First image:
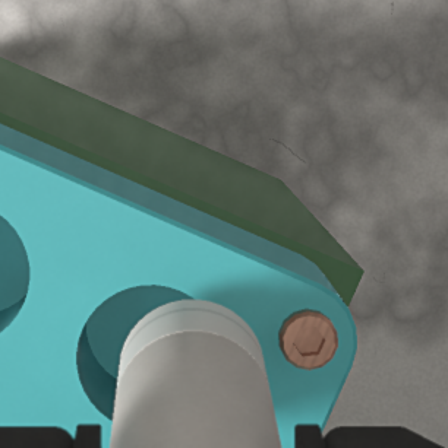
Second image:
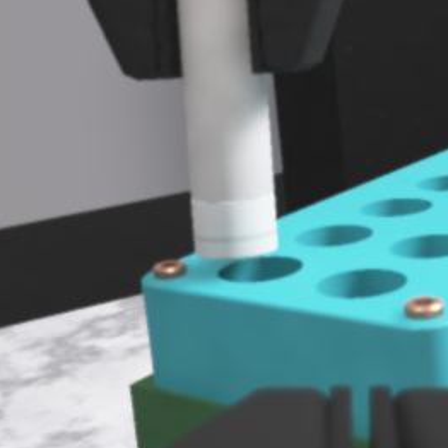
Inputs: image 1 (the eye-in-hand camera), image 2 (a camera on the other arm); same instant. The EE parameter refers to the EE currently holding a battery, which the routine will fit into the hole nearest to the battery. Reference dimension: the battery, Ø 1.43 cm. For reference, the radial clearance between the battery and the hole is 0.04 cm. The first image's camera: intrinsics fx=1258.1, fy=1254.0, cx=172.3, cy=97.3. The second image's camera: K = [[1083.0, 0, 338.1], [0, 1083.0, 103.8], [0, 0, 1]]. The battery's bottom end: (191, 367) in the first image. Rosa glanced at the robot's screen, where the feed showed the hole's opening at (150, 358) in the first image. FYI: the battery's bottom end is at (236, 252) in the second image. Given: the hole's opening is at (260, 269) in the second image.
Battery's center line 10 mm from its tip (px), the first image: (193, 406)
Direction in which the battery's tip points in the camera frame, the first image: [0.00, -0.14, 0.99]
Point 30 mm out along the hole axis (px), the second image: (242, 99)
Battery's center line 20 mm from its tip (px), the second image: (228, 138)
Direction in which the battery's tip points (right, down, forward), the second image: [0.06, 1.00, 0.06]
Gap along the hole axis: 3.1 mm
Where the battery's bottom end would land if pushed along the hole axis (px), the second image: (238, 269)
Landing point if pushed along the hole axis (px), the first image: (191, 360)

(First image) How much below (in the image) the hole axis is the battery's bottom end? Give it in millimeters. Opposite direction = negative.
+0.2

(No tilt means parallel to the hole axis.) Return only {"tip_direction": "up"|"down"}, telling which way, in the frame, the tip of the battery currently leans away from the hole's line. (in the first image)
{"tip_direction": "up"}

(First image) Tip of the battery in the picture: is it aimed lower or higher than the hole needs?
higher

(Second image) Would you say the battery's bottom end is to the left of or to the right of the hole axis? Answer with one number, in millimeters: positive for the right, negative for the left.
-3.8

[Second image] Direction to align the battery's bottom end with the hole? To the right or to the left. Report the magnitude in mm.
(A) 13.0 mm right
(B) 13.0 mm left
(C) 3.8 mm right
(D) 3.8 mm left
C
